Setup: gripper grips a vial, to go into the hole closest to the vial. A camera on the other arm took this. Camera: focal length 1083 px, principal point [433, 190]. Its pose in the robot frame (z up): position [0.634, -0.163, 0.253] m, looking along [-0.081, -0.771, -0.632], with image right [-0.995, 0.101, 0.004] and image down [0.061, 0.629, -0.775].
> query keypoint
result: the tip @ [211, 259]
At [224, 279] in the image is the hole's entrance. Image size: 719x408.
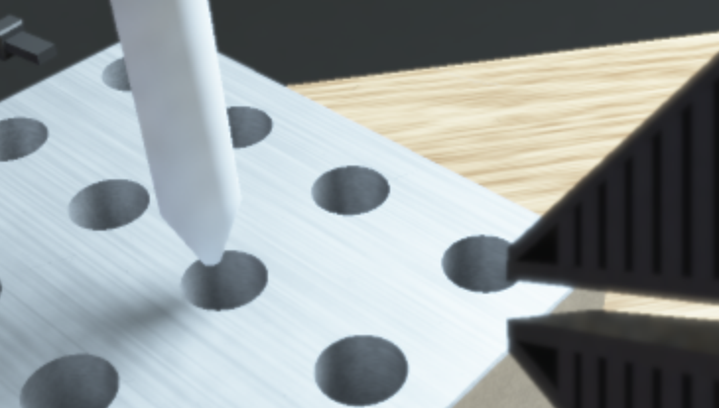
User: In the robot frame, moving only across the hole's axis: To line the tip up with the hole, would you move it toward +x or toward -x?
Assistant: -x

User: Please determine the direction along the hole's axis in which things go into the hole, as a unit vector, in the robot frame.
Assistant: [0.00, 0.00, -1.00]

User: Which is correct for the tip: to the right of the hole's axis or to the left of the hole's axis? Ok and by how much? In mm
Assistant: 2.4 mm left

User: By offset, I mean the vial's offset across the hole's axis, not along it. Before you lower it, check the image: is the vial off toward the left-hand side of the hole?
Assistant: Yes

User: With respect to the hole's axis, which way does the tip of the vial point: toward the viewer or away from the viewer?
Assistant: Toward

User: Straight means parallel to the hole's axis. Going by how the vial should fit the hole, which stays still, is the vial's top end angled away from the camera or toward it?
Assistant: The top end is angled 3 degrees away from the camera.

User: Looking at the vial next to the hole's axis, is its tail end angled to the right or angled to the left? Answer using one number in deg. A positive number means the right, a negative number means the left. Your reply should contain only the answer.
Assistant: -1

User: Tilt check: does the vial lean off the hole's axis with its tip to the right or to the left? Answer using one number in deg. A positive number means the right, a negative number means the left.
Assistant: 1

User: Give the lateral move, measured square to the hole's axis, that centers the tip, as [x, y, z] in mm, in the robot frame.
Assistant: [-1.6, -4.8, 0.0]

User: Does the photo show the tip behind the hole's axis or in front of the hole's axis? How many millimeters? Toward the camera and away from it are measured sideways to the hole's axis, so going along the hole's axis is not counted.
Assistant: 4.5 mm in front

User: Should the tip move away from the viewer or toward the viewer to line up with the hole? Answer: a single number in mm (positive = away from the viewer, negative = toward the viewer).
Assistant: 4.5
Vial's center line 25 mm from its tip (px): [195, 179]
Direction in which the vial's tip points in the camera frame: [0.03, 0.80, 0.59]
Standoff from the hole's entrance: 12.1 mm
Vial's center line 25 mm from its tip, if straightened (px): [198, 182]
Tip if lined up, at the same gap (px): [219, 245]
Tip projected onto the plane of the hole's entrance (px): [217, 293]
